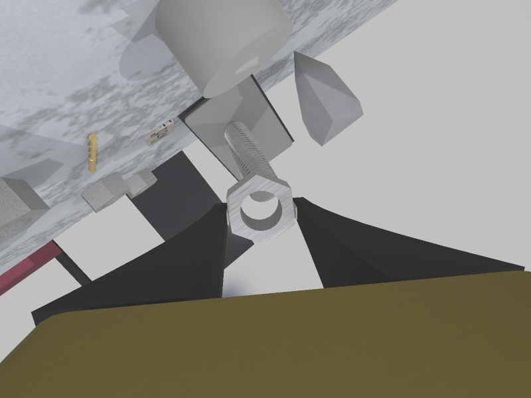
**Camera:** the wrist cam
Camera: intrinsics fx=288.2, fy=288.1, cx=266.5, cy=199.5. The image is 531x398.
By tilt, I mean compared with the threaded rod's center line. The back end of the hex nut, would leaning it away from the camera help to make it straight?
Yes
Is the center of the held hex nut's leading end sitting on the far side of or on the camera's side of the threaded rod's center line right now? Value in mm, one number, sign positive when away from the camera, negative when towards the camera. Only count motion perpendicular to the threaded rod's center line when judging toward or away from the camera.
-2.3
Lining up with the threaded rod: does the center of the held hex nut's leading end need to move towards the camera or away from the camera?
Away
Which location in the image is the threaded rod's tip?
(265, 189)
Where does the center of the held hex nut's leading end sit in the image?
(259, 201)
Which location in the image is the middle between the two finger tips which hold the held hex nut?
(260, 205)
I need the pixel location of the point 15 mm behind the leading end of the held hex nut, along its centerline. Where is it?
(261, 210)
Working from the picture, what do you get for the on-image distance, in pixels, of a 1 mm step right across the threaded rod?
1.7
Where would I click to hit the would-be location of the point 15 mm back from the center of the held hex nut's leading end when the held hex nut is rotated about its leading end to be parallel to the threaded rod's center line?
(267, 219)
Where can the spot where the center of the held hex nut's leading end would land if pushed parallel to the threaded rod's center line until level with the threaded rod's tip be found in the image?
(254, 191)
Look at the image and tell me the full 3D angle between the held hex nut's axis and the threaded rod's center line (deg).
25.8°
